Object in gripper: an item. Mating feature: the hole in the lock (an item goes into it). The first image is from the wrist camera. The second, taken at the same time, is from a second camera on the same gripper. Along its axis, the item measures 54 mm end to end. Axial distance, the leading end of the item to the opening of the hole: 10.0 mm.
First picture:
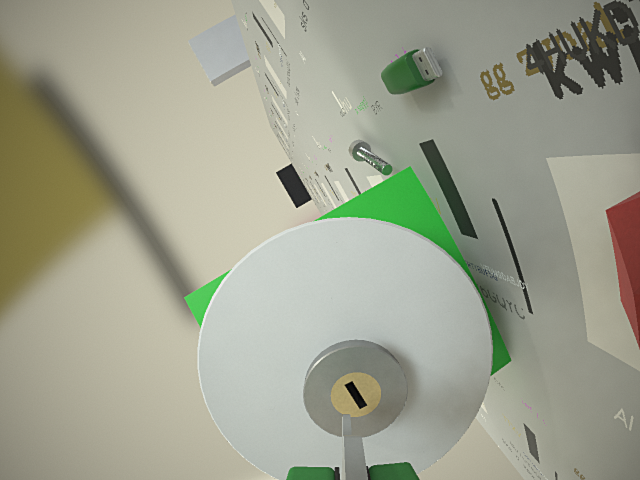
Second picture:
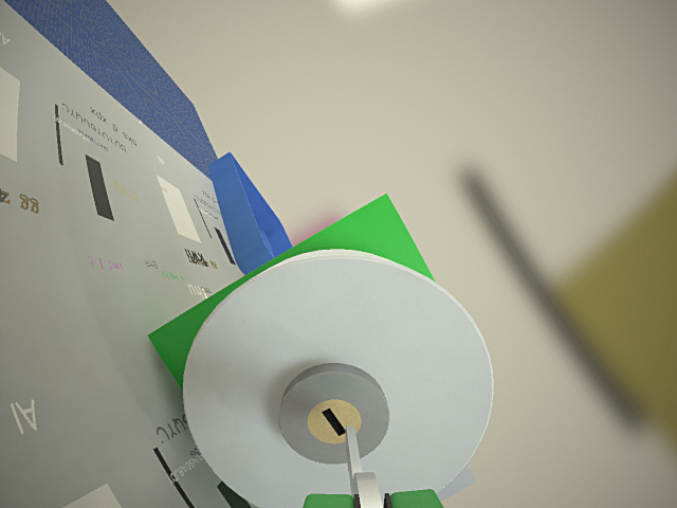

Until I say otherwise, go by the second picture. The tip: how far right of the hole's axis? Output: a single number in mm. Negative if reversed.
3.6
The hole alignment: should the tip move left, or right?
Left
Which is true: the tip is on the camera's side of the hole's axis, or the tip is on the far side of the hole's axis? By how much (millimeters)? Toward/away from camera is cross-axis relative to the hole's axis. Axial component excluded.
Camera's side, 2.2 mm
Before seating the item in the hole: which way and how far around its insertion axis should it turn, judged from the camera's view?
counterclockwise 30°
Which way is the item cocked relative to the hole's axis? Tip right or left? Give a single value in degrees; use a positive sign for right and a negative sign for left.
-1
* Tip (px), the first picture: [345, 418]
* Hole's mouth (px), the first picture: [356, 395]
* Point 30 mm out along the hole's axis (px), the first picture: [366, 451]
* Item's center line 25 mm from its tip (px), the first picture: [348, 473]
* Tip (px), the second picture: [349, 434]
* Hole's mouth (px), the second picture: [334, 422]
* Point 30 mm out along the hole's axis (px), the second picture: [337, 494]
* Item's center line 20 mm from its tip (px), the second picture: [356, 486]
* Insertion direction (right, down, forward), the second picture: [-0.03, -0.06, 1.00]
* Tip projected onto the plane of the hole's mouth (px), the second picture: [346, 414]
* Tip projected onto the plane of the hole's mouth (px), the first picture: [344, 402]
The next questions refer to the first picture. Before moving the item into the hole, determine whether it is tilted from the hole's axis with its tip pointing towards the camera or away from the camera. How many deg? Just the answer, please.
Away, 1°
